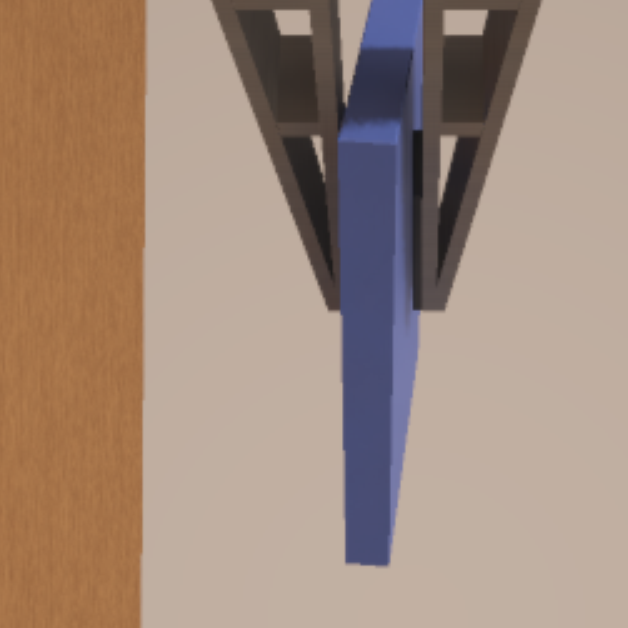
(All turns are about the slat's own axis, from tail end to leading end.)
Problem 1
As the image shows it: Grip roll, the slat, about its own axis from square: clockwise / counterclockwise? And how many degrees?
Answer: 5° clockwise
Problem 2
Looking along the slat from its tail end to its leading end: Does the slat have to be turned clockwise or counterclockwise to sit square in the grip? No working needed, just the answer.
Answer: Counterclockwise
